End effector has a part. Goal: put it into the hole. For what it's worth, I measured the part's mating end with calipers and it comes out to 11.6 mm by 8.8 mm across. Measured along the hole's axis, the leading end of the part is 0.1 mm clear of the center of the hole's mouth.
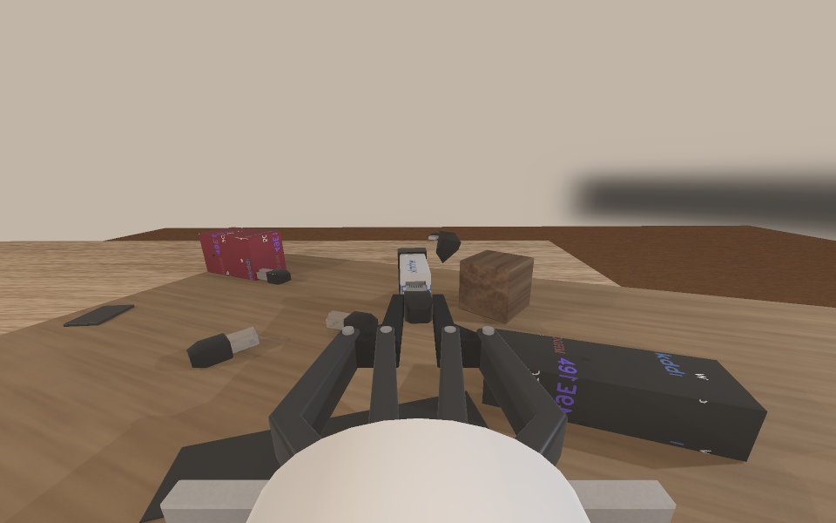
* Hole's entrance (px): (415, 286)
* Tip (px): (415, 290)
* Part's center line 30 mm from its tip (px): (419, 312)
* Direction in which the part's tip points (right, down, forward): [-0.06, -0.31, 0.95]
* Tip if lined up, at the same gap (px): (415, 287)
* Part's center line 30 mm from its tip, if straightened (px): (419, 312)
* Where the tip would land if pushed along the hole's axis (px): (415, 290)
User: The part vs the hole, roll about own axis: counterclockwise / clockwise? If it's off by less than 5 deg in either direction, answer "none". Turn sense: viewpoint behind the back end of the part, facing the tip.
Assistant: none
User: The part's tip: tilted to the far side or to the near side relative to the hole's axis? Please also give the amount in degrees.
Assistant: 0 deg
